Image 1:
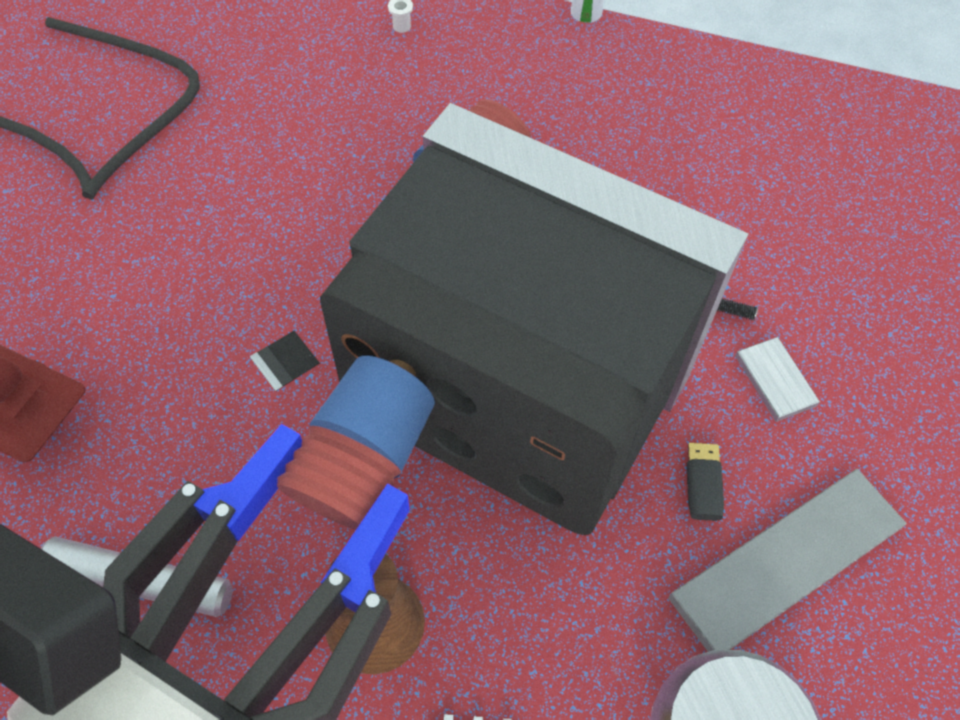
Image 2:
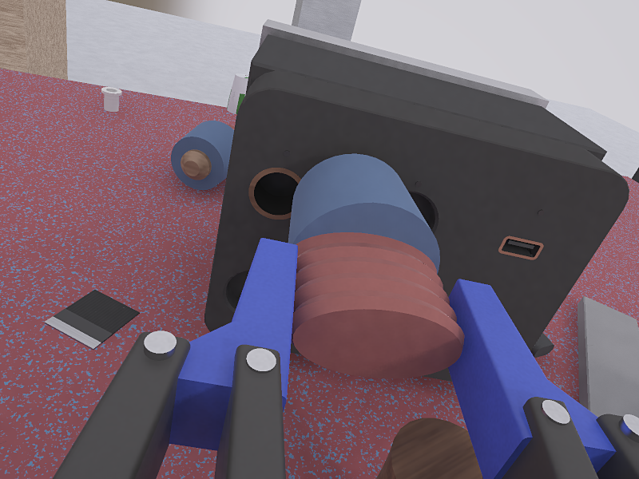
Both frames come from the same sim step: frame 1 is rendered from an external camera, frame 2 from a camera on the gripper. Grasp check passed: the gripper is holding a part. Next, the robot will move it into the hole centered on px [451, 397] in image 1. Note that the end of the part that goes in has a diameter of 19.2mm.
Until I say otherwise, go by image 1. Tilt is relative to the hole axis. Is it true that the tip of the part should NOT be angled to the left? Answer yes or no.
yes
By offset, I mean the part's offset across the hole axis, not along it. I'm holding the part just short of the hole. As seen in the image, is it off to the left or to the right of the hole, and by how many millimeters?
To the left, 22.4 mm
